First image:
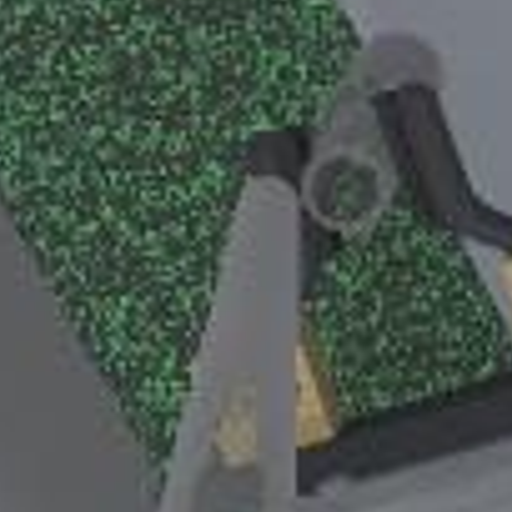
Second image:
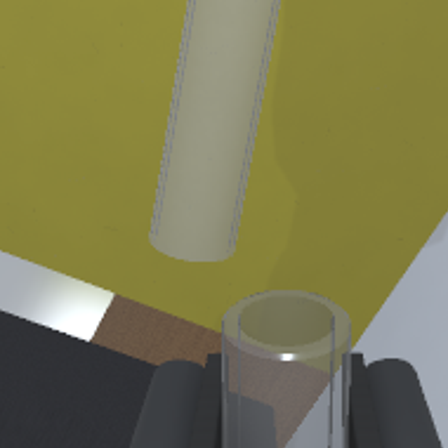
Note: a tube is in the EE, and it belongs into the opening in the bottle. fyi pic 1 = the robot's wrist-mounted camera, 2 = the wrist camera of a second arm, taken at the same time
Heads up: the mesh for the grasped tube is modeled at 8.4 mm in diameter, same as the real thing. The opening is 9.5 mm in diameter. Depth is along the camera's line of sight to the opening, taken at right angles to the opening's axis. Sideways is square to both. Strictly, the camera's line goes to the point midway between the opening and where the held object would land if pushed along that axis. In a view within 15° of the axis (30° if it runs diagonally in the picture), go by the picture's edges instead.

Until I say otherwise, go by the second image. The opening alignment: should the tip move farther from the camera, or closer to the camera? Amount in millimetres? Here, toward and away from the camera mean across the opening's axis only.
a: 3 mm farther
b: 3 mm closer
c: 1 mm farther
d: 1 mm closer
b

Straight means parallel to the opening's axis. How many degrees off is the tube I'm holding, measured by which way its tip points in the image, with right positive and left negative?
-10°

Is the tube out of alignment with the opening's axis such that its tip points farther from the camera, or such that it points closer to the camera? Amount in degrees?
Closer, 3°

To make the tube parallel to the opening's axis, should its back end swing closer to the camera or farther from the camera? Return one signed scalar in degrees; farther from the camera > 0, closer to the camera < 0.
-3

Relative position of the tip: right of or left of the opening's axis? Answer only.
Left

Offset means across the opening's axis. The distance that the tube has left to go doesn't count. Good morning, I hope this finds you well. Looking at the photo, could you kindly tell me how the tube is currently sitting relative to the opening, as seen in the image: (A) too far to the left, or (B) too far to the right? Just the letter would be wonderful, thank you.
A
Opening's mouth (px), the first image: (345, 189)
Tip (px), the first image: (268, 207)
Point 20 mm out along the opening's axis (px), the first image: (326, 229)
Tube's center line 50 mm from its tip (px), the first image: (259, 278)
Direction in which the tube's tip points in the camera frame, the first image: [0.07, -0.05, 1.00]
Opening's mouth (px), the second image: (286, 319)
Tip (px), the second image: (192, 243)
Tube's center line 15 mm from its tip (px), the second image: (217, 97)
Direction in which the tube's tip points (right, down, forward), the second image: [-0.18, 0.96, 0.19]
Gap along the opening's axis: 7 mm
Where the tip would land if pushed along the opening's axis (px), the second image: (193, 305)
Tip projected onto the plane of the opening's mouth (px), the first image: (276, 194)
